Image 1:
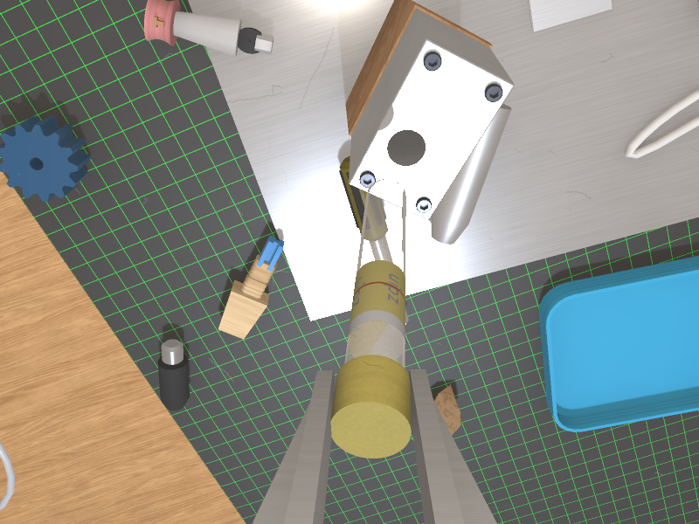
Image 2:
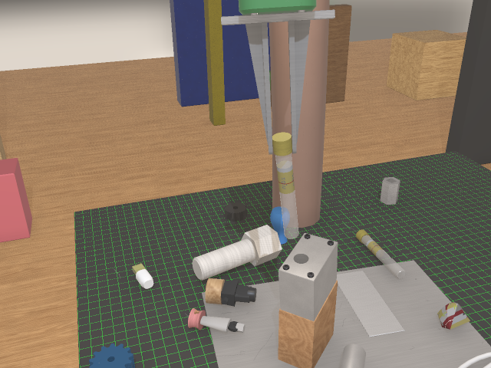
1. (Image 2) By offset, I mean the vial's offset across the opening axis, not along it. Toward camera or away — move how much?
3.8 mm away from the camera.

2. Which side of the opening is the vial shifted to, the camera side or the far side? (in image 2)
The camera side, 3.8 mm.

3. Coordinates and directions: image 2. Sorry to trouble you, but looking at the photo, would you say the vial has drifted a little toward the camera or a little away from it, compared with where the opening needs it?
toward

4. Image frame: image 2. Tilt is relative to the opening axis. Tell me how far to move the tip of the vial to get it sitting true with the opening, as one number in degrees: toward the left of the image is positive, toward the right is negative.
3°

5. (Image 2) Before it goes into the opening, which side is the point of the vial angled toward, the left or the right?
It's angled toward the right.

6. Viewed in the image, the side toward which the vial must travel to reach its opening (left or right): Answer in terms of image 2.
Right

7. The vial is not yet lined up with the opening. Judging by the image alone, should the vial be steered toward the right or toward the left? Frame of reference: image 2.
Toward the right

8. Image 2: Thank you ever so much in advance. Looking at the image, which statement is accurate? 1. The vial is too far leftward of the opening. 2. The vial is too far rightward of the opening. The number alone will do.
1
